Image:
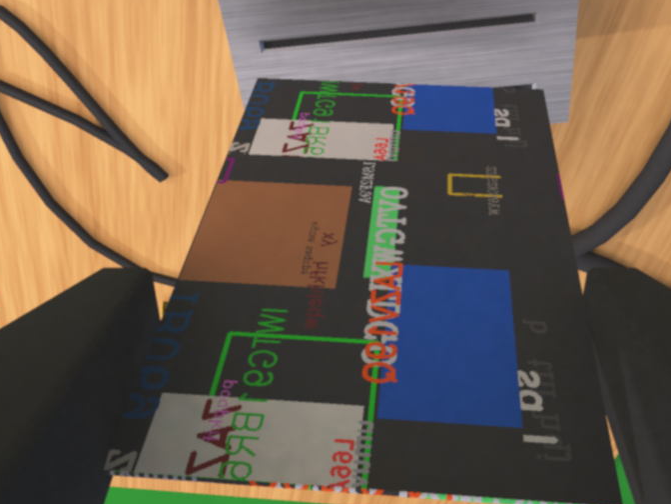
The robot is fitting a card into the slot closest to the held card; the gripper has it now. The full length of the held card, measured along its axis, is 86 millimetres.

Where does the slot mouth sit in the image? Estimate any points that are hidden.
[398, 33]
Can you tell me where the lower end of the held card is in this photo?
[398, 85]
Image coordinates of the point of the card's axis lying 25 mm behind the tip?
[391, 159]
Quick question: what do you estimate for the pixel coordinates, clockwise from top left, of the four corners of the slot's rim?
[265, 42], [533, 15], [532, 23], [267, 50]
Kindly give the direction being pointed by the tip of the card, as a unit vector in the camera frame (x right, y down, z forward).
[0.08, -0.66, 0.75]
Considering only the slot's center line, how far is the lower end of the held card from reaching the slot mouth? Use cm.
1.41 cm
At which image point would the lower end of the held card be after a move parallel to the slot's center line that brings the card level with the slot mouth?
[395, 51]
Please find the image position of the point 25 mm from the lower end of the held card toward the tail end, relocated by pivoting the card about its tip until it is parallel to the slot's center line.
[406, 159]
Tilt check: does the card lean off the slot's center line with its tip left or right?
right
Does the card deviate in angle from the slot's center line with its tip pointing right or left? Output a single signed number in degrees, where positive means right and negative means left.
6
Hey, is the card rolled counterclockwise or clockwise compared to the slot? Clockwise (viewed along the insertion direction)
clockwise
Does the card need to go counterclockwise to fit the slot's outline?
Yes
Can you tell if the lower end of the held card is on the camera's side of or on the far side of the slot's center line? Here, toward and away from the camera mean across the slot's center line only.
far side
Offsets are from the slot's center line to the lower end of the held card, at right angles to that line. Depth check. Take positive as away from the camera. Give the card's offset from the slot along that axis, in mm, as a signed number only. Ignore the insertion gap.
+3.9
